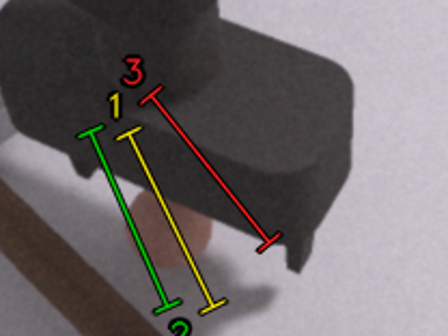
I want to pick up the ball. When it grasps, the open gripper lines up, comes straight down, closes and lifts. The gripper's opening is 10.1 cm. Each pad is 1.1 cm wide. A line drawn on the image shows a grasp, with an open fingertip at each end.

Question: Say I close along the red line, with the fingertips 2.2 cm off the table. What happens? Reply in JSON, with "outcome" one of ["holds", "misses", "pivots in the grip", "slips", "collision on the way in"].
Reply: {"outcome": "misses"}
